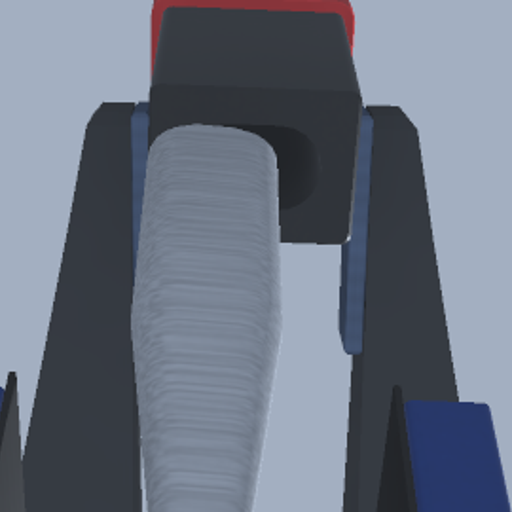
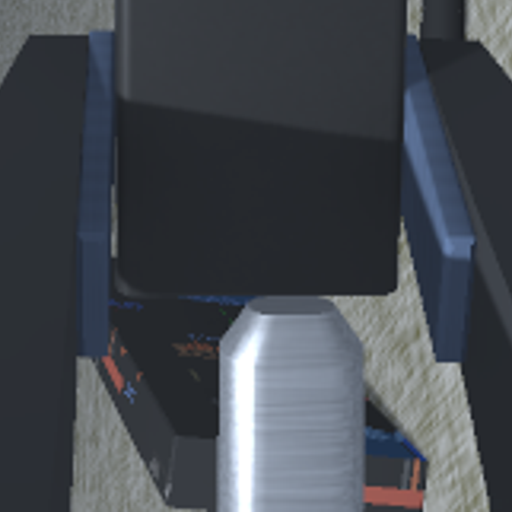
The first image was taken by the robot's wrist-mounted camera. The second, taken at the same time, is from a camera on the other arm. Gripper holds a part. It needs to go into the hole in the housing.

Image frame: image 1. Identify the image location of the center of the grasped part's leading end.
(213,146)
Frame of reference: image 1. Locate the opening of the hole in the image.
(252,167)
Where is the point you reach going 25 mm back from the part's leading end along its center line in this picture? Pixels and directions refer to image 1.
(208,267)
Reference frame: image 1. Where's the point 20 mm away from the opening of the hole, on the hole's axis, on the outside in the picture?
(254,232)
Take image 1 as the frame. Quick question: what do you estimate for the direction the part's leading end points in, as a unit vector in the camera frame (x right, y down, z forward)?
[0.01, -0.64, 0.77]
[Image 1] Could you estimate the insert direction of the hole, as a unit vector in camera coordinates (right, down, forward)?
[0.01, -0.52, 0.85]
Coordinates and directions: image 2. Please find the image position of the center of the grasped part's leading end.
(291,305)
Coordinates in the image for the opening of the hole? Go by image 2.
(249,245)
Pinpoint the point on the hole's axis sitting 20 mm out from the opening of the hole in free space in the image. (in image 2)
(246,441)
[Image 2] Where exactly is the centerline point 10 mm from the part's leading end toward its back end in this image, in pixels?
(291,407)
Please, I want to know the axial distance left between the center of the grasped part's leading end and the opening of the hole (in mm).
9.1
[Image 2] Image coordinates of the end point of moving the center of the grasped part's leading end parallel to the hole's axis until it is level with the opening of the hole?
(293,217)
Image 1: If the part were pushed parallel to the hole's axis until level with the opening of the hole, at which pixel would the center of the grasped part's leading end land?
(214,120)
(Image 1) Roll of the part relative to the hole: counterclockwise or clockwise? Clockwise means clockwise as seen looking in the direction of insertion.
clockwise
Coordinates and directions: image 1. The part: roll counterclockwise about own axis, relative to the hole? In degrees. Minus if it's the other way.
-3
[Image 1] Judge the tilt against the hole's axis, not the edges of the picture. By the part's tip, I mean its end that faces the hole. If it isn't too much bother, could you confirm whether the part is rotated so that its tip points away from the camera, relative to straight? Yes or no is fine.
No
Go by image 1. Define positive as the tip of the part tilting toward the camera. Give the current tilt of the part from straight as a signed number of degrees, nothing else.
9
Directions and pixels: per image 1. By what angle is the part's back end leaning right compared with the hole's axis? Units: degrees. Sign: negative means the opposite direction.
0
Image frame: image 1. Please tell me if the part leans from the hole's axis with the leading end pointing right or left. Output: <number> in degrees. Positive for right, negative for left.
0
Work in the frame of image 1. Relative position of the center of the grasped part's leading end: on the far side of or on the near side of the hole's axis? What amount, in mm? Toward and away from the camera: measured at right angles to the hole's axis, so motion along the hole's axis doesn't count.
5.7 mm to the near side
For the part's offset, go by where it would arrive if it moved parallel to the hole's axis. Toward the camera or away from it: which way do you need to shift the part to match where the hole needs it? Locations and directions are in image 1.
Away
